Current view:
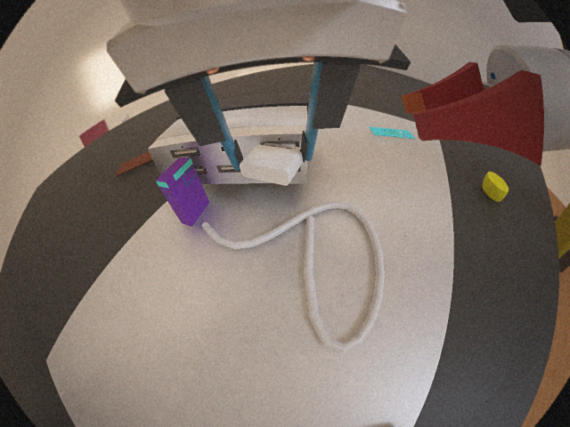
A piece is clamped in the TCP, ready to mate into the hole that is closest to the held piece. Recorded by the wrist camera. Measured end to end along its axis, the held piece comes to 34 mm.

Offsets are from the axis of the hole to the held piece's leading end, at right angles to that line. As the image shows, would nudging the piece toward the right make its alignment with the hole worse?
Yes

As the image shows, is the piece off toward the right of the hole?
Yes

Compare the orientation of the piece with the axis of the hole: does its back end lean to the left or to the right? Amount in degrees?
16.7° left

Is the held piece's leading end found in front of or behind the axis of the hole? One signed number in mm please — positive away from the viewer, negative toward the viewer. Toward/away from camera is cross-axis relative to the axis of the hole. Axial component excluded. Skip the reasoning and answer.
-2

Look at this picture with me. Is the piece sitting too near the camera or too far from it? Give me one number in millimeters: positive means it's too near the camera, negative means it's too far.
+2 mm

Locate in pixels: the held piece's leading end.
(283, 148)

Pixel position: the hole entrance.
(279, 146)

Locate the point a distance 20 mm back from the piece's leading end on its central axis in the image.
(272, 162)

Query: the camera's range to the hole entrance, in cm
16.8 cm

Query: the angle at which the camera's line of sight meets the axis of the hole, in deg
30.7

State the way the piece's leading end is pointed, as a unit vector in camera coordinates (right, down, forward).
[0.39, -0.71, 0.59]

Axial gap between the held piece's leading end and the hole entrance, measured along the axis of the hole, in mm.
6 mm

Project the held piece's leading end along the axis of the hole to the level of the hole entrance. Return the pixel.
(284, 144)

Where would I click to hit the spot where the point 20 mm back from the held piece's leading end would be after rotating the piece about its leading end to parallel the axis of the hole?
(280, 162)

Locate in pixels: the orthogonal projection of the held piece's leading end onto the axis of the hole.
(279, 150)
